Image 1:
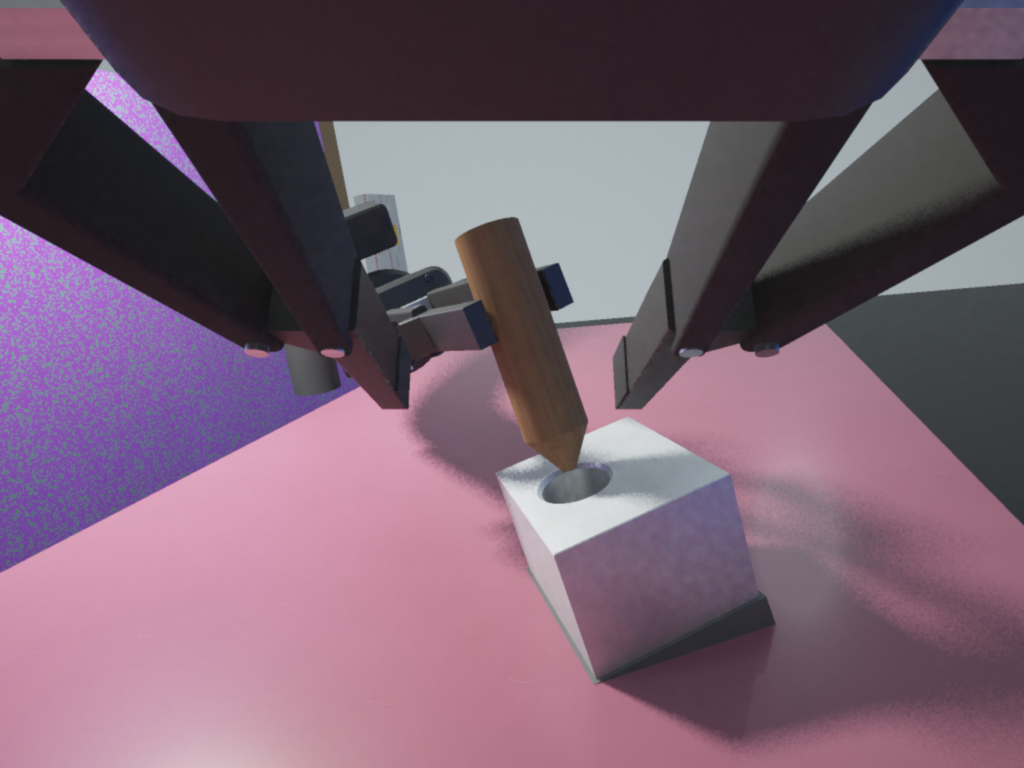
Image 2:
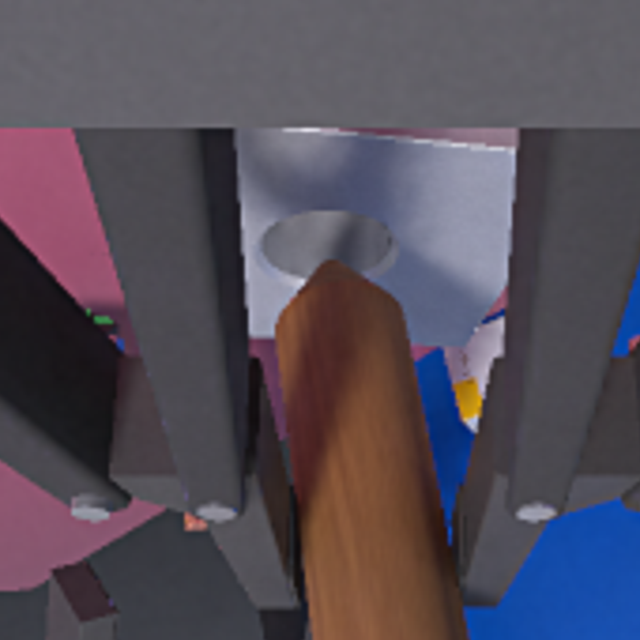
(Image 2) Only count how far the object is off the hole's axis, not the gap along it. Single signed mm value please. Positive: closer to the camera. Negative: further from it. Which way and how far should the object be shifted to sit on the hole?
-1.7
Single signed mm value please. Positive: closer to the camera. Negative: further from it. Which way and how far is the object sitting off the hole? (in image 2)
1.7
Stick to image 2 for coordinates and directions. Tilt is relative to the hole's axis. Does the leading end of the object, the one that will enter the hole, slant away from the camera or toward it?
away
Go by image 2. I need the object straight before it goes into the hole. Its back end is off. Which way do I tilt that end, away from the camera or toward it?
Away from the camera.
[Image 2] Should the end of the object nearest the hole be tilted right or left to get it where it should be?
right
